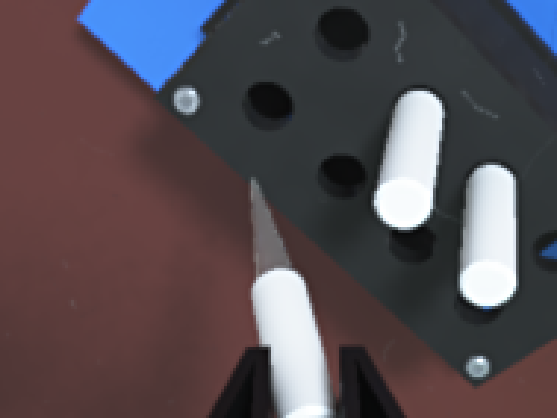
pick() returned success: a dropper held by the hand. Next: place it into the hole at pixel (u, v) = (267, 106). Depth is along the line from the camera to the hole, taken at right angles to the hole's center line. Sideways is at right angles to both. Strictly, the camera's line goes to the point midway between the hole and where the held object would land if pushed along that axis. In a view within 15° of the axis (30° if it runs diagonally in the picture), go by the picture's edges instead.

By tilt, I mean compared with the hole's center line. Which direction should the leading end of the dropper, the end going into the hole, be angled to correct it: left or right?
right

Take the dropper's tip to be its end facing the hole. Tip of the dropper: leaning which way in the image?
Left

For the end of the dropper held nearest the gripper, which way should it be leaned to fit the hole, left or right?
left

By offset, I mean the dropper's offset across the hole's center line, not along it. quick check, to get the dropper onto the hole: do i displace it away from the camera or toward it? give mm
toward the camera, 14.4 mm

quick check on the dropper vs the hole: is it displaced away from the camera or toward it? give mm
away from the camera, 14.4 mm
